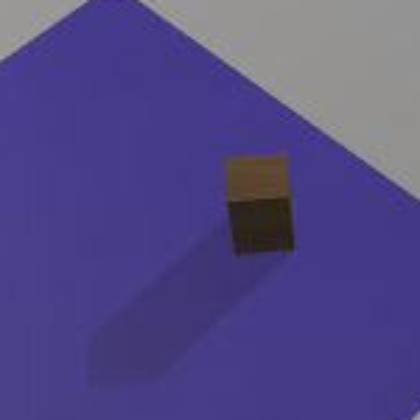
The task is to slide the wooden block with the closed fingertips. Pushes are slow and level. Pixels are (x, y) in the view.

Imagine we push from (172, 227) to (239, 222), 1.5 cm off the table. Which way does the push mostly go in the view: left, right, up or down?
right

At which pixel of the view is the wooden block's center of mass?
(260, 204)

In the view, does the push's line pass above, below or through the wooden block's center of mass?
Below it

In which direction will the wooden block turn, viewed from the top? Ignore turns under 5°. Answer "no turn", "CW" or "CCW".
CCW
